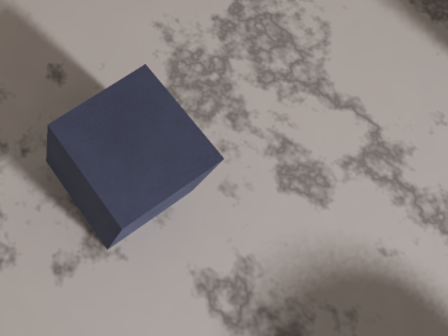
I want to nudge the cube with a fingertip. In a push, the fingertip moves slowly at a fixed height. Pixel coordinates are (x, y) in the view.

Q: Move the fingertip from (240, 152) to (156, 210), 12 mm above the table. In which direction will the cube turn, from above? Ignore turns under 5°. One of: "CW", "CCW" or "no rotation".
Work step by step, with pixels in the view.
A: In the view, it goes mostly left.
The center of mass is at (125, 160). Projected to the push's height, it's at (121, 168).
The push's line passes below the center of mass.
Pushing left, below the center of mass, turns it clockwise.
Answer: CW
